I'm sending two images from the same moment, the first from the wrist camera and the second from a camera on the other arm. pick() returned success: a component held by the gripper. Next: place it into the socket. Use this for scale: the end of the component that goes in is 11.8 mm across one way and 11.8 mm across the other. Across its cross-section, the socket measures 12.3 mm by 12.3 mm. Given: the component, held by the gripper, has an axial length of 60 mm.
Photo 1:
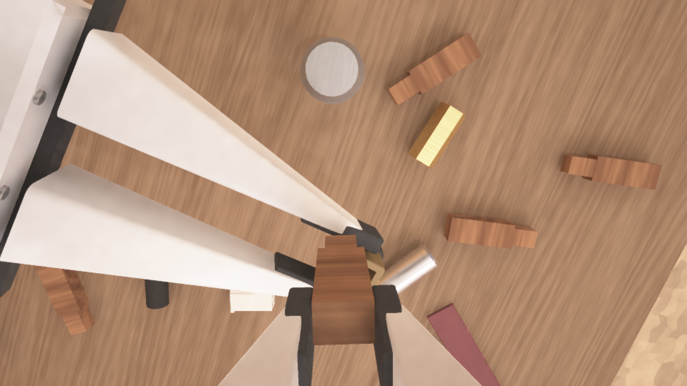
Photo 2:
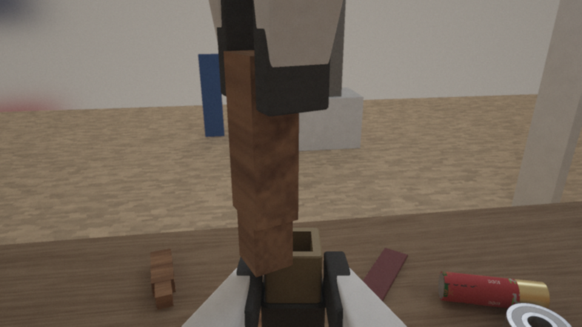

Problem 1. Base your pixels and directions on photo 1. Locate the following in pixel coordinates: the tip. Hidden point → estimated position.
(340, 249)

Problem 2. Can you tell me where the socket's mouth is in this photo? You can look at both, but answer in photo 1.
(356, 278)

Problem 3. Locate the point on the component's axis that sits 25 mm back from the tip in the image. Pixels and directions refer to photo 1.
(341, 273)

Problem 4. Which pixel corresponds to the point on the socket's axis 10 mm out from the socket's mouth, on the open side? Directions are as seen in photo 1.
(357, 288)

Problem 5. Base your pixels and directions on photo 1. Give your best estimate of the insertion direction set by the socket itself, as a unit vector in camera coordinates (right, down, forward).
[-0.02, -0.21, 0.98]

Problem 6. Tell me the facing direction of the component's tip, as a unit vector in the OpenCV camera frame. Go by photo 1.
[-0.02, -0.21, 0.98]

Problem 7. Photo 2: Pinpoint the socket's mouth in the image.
(293, 241)

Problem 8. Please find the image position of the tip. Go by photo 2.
(265, 261)

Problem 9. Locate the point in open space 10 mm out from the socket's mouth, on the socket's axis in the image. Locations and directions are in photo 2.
(293, 213)

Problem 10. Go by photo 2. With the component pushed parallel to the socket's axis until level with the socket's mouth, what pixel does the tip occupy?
(265, 261)

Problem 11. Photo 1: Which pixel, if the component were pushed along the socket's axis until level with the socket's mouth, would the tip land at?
(340, 248)

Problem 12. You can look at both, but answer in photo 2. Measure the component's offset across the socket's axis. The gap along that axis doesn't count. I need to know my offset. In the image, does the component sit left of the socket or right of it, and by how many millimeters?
Left of it, 8.6 mm

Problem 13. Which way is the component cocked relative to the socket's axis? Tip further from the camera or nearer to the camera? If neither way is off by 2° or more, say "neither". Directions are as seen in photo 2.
neither

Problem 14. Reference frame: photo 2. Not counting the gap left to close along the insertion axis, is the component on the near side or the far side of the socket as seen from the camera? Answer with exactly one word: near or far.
near

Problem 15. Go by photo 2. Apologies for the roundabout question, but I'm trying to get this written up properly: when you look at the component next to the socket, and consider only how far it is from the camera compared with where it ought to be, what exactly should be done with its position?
Move it farther from the camera

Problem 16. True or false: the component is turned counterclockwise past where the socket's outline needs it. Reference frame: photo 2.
True

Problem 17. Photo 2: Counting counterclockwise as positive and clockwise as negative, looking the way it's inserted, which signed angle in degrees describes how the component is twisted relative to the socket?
29.1°

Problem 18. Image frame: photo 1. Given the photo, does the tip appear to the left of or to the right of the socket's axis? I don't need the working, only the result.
Left
